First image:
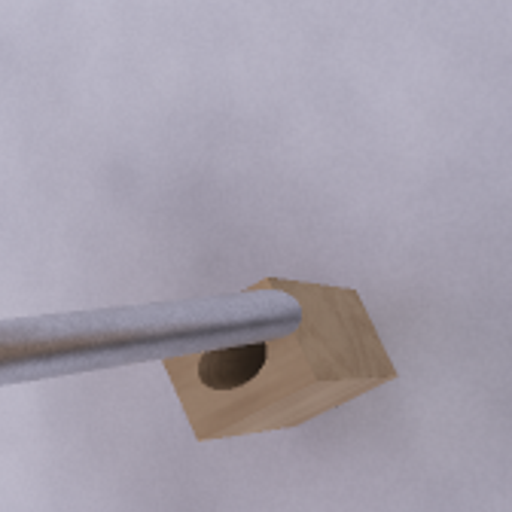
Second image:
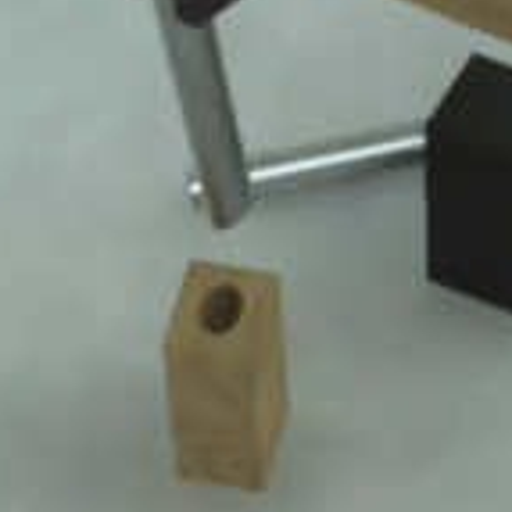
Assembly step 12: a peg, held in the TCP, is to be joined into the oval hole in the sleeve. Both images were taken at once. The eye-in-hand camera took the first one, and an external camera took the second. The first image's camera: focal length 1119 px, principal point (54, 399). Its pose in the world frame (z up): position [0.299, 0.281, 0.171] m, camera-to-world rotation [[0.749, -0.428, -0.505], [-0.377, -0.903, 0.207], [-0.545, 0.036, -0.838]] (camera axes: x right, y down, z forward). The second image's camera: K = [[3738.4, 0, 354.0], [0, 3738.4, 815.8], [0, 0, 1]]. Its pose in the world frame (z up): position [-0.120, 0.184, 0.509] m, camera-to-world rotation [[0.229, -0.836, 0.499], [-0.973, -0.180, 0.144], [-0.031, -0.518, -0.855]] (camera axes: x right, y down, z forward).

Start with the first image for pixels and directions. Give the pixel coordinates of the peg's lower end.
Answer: (267, 315)
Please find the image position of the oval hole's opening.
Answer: (231, 360)
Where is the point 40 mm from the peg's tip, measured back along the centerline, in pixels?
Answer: (20, 349)
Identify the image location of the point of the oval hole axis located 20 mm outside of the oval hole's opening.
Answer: (160, 362)
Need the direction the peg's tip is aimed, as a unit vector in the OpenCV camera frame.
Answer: [0.70, -0.13, 0.70]
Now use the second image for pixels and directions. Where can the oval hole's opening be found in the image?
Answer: (220, 309)
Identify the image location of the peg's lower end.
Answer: (230, 206)
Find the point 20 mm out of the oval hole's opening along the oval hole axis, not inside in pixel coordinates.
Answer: (213, 228)
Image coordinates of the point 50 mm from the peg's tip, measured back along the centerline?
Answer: (192, 48)
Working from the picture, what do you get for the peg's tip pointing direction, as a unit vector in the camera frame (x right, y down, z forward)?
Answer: [0.08, 0.31, 0.95]
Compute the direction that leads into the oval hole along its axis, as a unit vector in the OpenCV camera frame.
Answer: [0.03, 0.52, 0.85]
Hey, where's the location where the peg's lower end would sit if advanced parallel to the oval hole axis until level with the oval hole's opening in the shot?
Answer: (235, 255)
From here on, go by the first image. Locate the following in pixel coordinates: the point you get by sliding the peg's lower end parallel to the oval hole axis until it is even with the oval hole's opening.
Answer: (304, 317)
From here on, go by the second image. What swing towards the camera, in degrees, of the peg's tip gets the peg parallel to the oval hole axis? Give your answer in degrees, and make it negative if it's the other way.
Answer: +12.6
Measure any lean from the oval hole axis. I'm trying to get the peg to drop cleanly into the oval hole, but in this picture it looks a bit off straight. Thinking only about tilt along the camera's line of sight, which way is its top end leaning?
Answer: Toward the camera
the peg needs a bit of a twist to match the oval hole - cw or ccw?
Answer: ccw
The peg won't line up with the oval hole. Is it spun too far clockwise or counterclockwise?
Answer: It's spun 25.5° too far clockwise.
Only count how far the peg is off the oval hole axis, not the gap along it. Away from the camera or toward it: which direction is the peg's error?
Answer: Away from the camera.
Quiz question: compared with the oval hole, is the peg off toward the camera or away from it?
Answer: Away from it
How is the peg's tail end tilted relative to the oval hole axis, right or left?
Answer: left
